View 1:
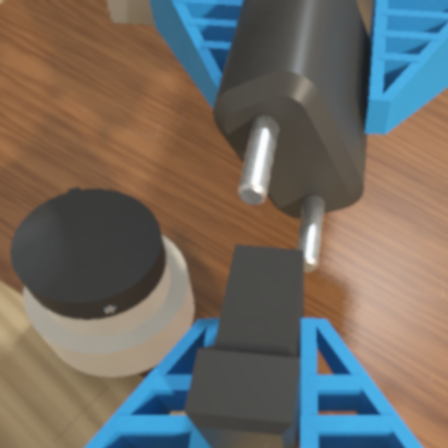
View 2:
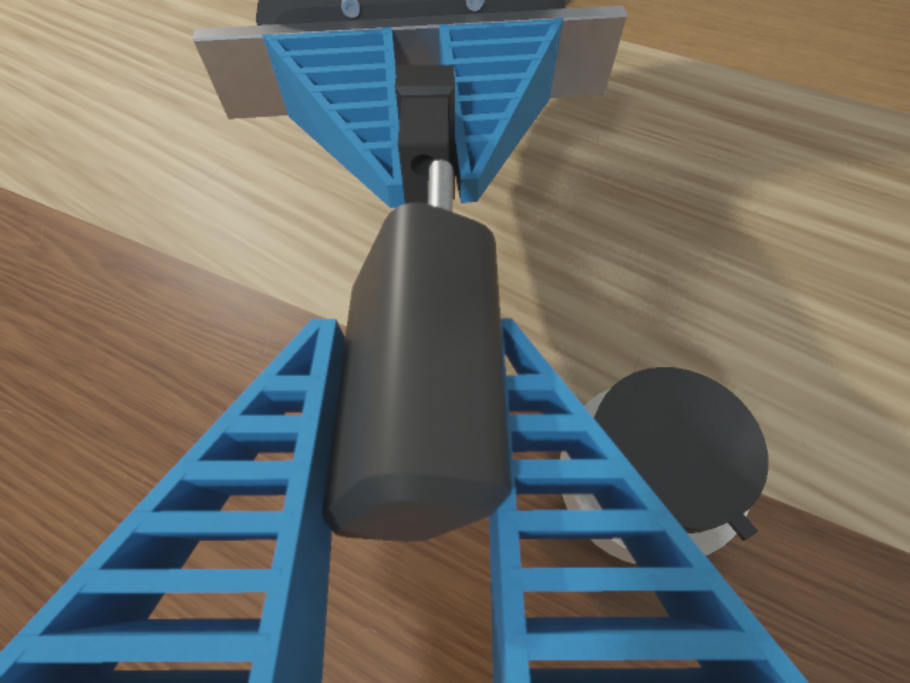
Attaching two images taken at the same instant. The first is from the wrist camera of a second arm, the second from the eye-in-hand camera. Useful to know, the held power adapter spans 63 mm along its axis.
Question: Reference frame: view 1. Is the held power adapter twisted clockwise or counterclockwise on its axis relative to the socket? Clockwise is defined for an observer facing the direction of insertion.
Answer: clockwise
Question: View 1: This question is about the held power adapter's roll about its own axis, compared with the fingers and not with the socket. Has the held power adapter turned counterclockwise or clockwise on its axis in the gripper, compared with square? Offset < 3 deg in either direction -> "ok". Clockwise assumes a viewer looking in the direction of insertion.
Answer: clockwise
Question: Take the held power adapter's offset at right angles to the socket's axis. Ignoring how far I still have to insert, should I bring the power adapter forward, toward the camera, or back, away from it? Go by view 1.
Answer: I should bring it back.
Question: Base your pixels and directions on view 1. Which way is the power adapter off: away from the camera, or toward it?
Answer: toward
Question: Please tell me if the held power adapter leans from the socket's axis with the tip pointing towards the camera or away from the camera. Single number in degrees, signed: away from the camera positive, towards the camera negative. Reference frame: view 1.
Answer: 0
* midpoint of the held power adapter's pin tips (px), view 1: [281, 235]
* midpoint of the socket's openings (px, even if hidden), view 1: [275, 297]
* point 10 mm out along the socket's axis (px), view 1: [282, 250]
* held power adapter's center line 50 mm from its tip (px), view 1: [310, 49]
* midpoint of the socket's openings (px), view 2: [426, 200]
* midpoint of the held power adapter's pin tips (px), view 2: [421, 202]
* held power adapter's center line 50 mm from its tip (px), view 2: [411, 435]
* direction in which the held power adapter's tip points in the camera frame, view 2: [0.00, -0.85, 0.52]
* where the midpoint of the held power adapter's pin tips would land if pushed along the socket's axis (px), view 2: [423, 176]
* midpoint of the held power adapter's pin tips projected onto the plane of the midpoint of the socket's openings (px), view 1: [274, 275]
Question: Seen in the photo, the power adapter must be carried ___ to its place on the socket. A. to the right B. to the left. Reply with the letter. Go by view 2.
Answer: A
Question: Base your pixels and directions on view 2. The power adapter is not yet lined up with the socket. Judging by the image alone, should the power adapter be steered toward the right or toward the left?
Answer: Toward the right
